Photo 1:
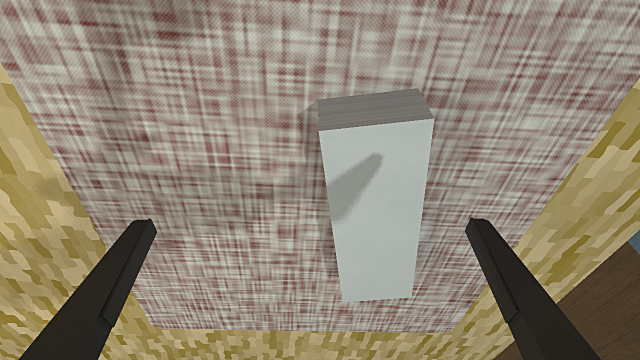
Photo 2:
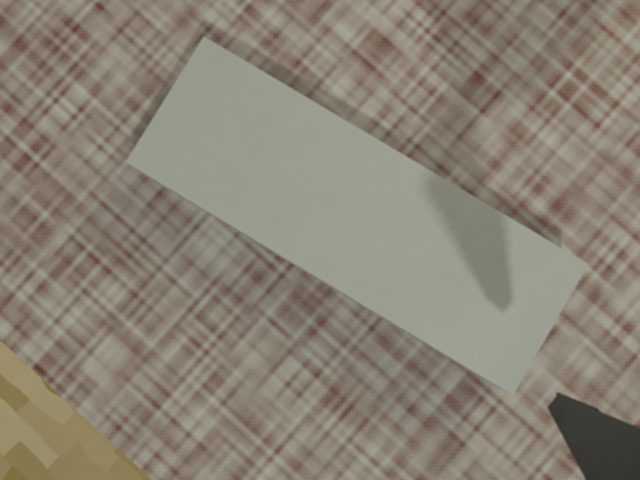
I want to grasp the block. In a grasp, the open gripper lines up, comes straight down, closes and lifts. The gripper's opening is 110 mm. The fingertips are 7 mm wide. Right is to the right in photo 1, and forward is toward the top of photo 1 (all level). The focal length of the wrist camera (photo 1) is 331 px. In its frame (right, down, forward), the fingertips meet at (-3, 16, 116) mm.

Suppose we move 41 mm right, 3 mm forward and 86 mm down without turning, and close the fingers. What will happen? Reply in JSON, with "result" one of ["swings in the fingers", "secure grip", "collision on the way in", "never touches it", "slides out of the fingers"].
{"result": "slides out of the fingers"}

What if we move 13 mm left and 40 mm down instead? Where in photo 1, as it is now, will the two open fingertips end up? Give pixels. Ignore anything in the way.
(157, 156) and (406, 157)

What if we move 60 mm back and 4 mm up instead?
(194, 317) and (432, 315)

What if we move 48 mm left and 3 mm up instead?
(10, 233) and (334, 232)

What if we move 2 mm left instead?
(148, 225) and (461, 224)
